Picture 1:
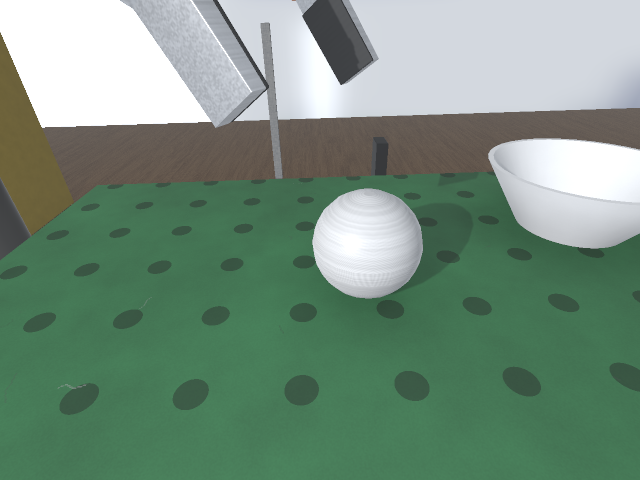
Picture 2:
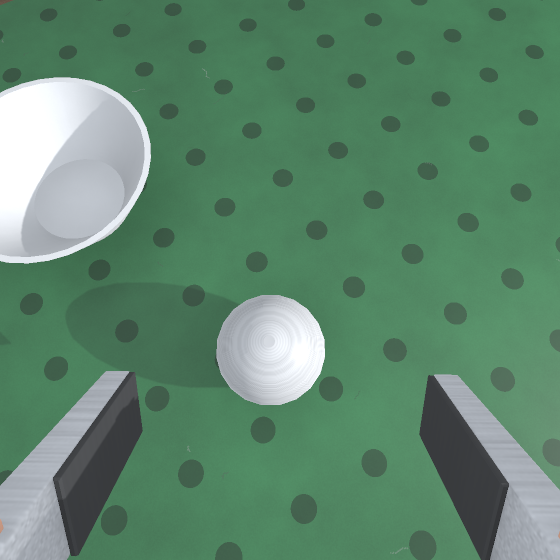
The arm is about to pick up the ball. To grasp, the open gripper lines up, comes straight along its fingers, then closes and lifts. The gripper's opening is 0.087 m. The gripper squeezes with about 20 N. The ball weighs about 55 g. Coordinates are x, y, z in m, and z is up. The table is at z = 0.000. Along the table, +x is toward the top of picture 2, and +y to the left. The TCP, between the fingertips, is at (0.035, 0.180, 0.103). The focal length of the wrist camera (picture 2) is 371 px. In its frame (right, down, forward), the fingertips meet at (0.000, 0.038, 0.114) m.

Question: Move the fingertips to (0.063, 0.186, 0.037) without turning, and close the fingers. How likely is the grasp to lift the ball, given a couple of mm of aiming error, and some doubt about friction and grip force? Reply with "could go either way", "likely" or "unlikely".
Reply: likely
